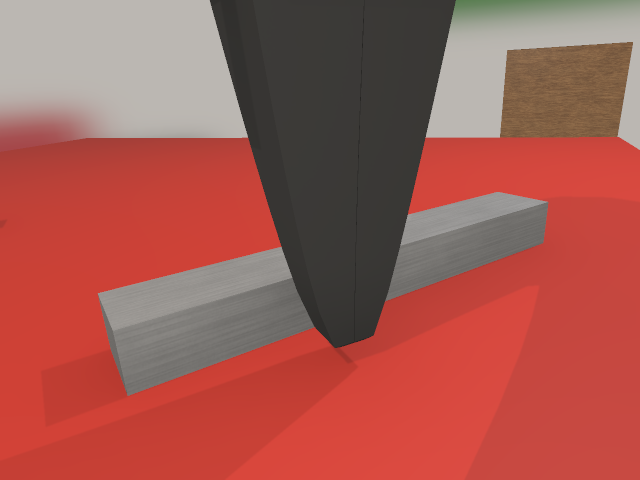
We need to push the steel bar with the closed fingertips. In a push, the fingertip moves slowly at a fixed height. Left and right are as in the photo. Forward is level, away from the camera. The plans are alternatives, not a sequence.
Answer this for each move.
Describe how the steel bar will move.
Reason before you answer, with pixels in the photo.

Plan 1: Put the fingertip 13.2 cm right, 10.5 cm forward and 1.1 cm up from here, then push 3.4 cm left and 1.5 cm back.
Center of mass: (369, 262)
Path: (571, 208) to (520, 218)
The line of the push goes through the center of mass.
That leaves almost no lever to turn it.
Answer: It slides along with almost no turn.

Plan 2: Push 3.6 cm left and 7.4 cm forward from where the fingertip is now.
Center of mass: (369, 262)
Path: (343, 335) to (265, 260)
Looking along the push, its line passes 3.7 cm left of the center of mass.
Pushing on the left turns it clockwise.
Answer: It slides, and turns clockwise by about 35° (seen from above).

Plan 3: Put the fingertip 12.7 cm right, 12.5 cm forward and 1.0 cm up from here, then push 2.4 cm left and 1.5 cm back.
Center of mass: (369, 262)
Path: (543, 201) to (513, 209)
The line of the push goes through the center of mass.
That leaves almost no lever to turn it.
Answer: It slides along with almost no turn.
